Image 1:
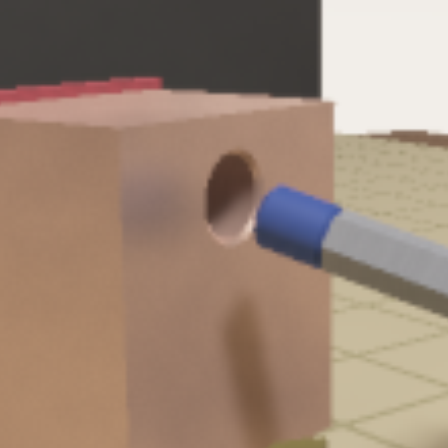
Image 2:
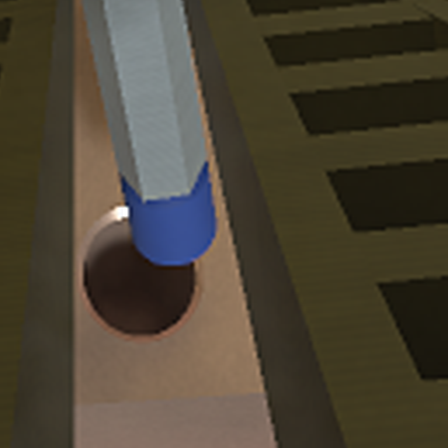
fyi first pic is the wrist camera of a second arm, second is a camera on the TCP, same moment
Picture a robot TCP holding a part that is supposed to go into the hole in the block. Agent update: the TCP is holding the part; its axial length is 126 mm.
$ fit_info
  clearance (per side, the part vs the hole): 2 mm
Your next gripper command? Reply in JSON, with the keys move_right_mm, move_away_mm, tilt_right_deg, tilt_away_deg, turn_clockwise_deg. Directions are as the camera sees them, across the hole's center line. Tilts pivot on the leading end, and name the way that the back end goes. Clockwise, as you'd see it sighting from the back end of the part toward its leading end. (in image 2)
{"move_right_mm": -3.5, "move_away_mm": -2.4, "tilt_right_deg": 13, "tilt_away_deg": -12, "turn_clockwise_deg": 0}
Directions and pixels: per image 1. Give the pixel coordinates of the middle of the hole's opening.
x=234, y=197
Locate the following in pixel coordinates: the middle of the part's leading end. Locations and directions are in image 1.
x=266, y=214
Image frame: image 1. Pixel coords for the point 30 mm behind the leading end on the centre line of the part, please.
x=431, y=276
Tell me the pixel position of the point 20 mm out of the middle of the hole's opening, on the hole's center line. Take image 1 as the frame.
x=332, y=209
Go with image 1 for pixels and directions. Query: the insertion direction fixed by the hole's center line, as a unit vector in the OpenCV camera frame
[-0.88, -0.10, 0.45]
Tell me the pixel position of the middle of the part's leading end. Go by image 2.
x=174, y=230
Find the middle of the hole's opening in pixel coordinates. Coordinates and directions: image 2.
x=139, y=270
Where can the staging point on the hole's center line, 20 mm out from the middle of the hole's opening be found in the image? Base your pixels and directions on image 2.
x=149, y=208
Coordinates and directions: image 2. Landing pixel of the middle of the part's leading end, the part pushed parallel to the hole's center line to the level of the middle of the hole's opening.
x=168, y=258
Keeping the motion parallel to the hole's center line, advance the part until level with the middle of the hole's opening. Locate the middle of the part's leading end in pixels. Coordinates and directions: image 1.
x=220, y=208
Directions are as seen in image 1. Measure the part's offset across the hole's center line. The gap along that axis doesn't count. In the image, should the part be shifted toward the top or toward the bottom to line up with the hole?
Toward the top
